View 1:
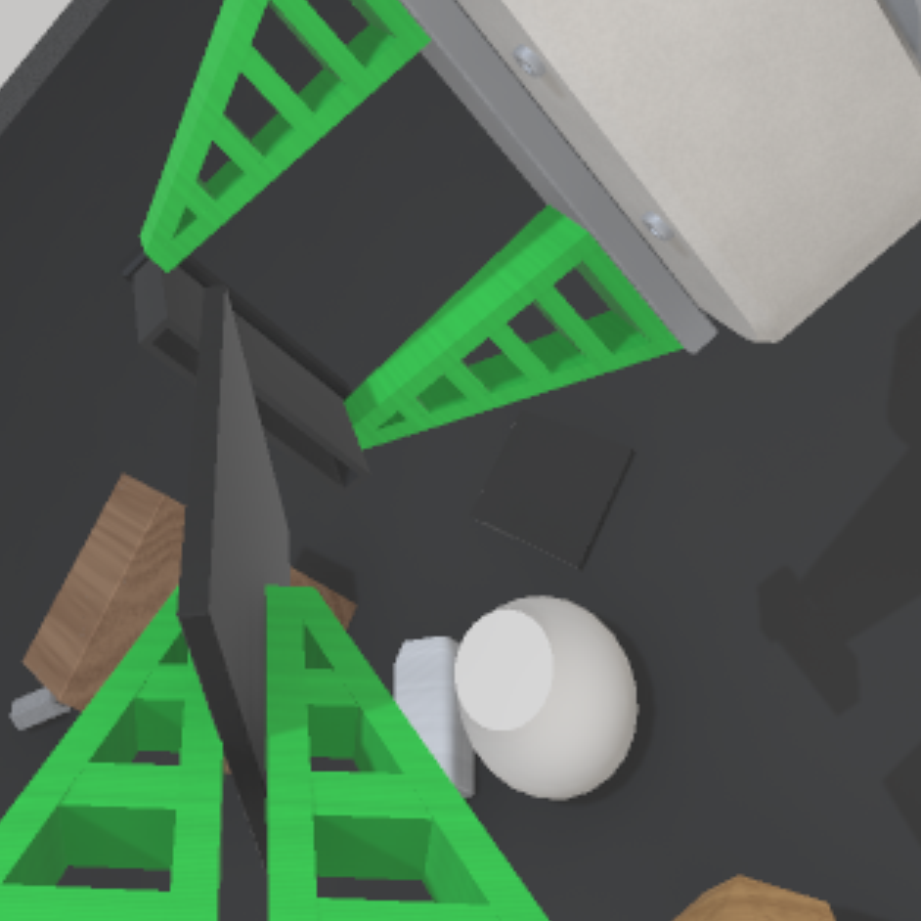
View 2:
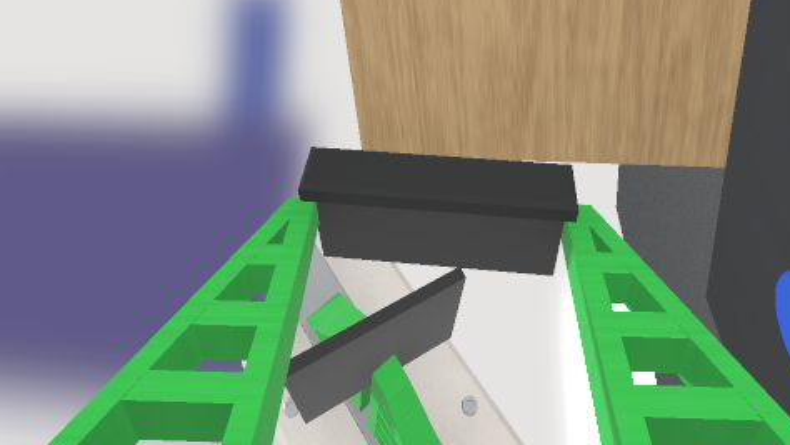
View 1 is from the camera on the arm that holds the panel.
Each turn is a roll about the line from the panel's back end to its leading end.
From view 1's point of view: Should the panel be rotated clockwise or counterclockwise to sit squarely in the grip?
Clockwise

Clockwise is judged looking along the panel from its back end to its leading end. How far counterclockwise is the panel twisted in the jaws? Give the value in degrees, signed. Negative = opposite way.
12

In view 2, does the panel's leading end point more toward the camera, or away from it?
Toward

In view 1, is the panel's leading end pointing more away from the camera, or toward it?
Away

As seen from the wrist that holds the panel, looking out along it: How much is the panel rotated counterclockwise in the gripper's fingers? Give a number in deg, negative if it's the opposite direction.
12
